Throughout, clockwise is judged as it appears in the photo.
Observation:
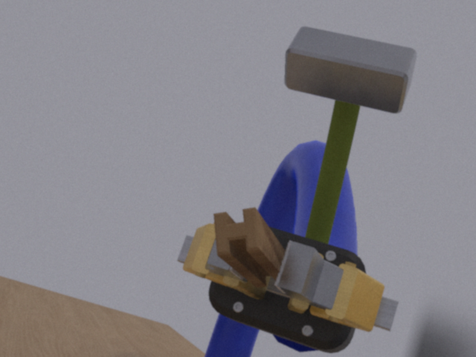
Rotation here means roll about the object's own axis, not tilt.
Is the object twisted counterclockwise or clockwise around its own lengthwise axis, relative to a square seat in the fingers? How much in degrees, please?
25° counterclockwise
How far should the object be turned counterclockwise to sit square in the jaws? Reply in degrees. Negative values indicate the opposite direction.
-25
